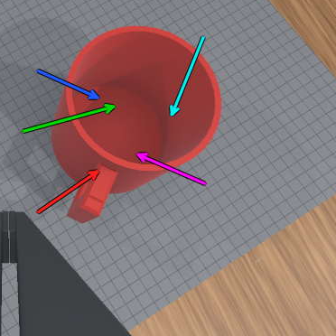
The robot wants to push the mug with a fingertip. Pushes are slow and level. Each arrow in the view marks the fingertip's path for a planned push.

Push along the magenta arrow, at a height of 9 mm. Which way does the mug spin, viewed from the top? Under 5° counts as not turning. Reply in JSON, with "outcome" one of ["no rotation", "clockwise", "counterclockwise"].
{"outcome": "no rotation"}
